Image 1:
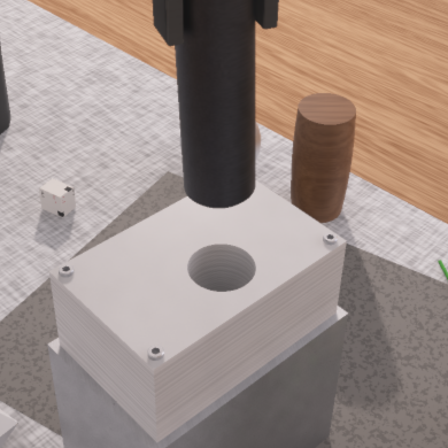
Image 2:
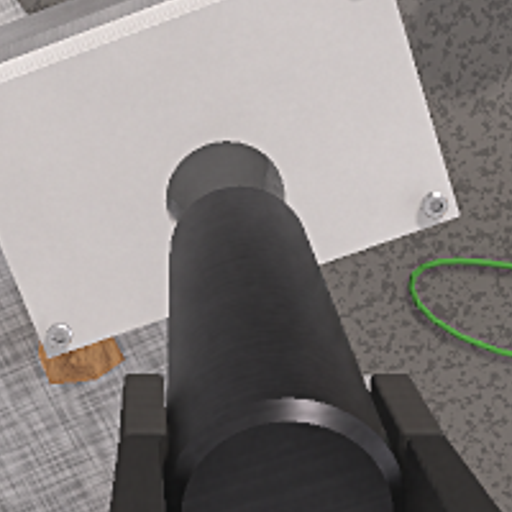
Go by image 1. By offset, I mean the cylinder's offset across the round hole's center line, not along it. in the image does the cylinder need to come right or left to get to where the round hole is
right
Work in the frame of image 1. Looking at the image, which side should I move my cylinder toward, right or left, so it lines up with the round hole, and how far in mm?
Right, 1.5 mm
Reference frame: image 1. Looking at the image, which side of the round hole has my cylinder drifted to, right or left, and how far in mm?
Left, 1.5 mm
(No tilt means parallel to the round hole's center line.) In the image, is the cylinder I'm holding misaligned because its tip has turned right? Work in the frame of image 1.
Yes
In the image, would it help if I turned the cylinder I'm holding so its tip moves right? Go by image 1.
No
